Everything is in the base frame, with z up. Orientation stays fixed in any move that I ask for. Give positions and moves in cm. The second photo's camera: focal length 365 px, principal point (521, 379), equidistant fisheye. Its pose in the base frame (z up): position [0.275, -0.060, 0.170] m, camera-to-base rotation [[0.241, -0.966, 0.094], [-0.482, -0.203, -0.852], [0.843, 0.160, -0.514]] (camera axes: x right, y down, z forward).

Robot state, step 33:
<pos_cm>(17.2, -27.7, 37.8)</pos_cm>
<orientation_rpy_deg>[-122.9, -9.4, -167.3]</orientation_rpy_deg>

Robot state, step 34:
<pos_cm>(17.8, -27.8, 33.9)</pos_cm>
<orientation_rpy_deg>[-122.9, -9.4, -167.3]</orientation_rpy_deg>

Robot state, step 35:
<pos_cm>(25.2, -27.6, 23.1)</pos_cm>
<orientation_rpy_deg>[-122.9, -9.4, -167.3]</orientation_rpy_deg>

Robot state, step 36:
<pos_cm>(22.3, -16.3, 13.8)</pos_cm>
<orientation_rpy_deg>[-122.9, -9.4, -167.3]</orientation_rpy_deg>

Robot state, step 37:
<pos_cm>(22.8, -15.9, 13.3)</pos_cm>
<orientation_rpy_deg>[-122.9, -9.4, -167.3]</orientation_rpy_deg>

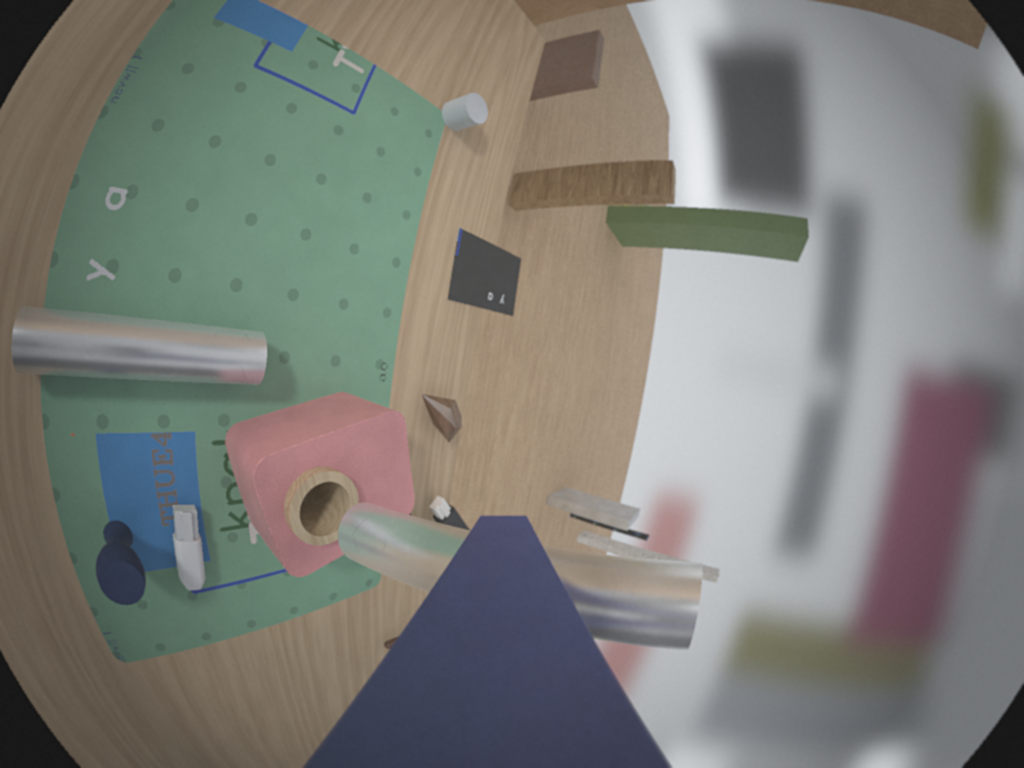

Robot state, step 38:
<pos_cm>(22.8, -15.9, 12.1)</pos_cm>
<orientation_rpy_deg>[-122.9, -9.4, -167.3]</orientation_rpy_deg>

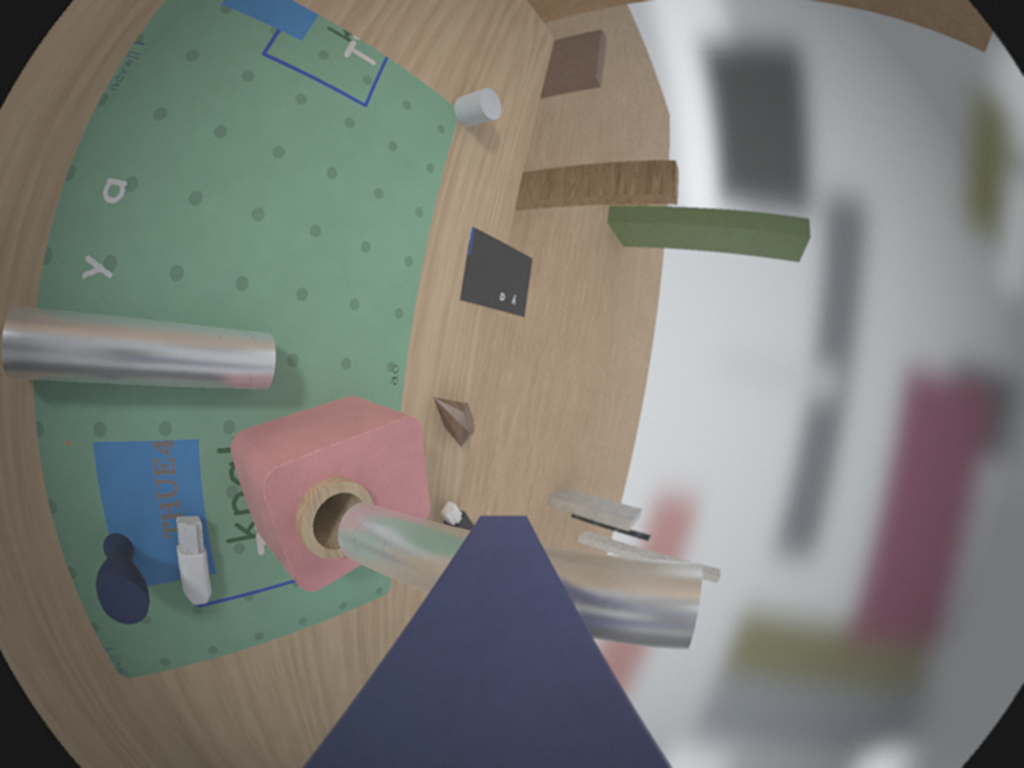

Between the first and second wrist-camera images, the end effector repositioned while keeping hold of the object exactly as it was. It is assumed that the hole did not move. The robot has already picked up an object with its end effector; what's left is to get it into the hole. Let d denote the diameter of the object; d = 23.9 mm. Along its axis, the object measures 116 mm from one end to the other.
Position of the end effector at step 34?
(17.8, -27.8, 33.9)
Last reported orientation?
[-122.9, -9.4, -167.3]
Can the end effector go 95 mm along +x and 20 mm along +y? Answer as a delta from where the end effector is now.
(9.5, 2.0, 0.0)
